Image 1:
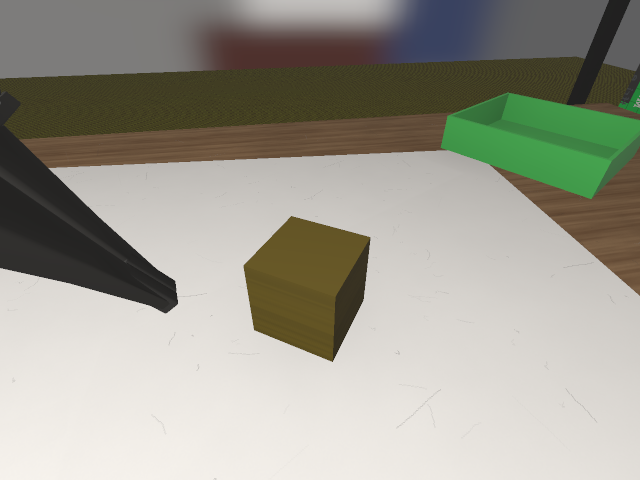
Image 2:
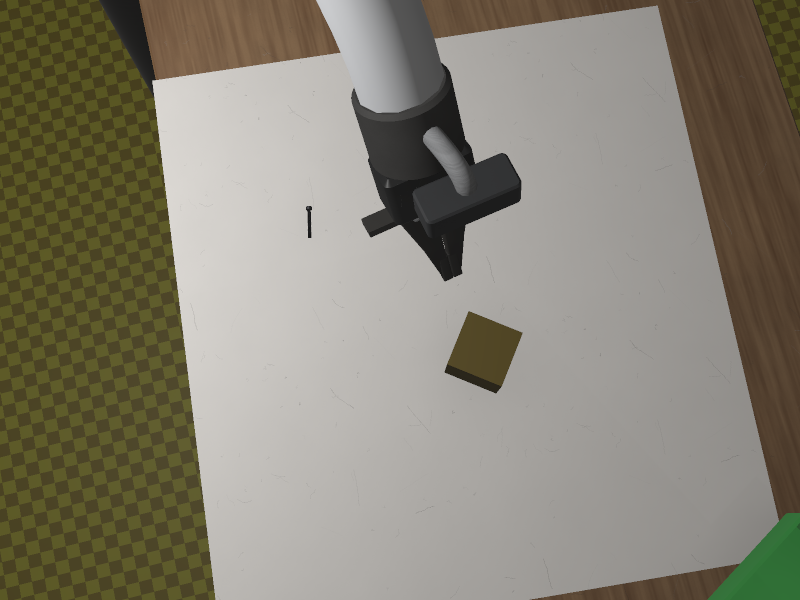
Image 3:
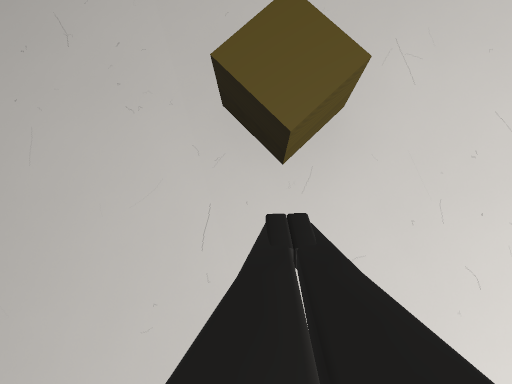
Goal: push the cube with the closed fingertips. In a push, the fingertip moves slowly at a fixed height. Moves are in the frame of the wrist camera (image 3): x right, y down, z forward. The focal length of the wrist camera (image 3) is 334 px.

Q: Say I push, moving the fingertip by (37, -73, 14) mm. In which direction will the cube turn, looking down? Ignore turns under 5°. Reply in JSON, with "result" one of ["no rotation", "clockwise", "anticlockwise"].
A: {"result": "anticlockwise"}

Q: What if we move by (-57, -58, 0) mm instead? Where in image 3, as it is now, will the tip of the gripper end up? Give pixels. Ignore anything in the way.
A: (130, 64)

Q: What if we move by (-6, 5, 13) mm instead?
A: (267, 231)
